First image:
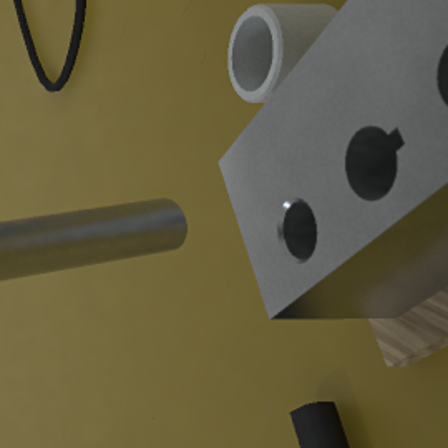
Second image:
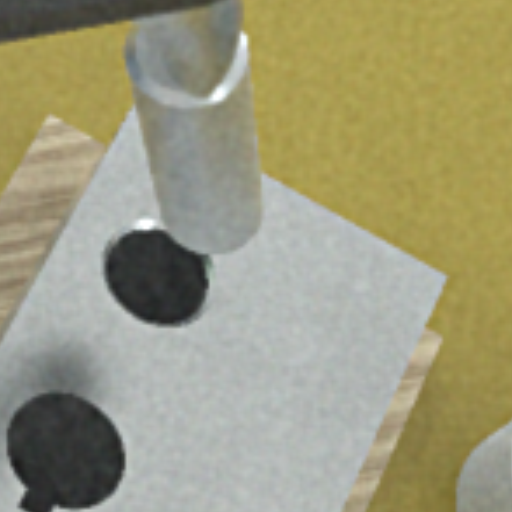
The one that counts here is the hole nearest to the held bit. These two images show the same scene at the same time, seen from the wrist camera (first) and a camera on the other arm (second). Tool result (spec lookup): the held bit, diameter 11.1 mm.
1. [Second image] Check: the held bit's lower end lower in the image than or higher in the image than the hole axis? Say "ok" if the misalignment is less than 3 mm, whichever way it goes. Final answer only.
Lower
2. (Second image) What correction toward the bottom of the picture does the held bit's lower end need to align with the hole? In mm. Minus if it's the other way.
-3.7
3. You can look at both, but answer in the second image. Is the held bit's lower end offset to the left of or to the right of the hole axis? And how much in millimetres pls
Left, 3.4 mm
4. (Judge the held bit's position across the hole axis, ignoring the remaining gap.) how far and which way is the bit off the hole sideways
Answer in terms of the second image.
3.4 mm left
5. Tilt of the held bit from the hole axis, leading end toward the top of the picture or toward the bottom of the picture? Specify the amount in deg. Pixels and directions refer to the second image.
Up, 3°
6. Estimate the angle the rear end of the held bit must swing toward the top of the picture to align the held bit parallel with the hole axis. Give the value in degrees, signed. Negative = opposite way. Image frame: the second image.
3
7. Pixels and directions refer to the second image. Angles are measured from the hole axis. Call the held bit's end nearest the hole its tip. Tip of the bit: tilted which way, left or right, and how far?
21° to the right
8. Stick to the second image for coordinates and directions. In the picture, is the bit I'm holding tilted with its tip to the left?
No
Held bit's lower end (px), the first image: (170, 223)
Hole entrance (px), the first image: (296, 230)
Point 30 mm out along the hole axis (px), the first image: (157, 231)
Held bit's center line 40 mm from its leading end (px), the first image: (8, 249)
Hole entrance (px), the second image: (159, 273)
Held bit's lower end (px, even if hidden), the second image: (211, 209)
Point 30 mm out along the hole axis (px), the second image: (236, 177)
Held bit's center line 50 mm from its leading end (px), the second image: (183, 42)
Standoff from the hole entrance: 29.4 mm
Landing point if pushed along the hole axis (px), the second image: (137, 301)
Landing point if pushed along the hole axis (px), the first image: (309, 222)
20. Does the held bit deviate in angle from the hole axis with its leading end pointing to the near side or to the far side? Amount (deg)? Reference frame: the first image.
Far side, 20°
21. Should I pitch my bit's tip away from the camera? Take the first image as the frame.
No.
